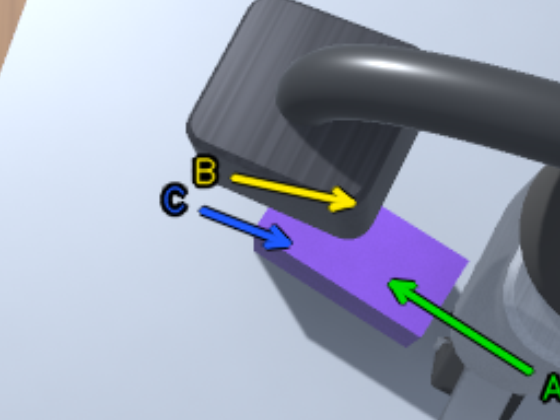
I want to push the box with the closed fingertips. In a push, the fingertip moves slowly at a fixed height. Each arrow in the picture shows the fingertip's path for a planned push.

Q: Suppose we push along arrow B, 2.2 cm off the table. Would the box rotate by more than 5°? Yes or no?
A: Yes
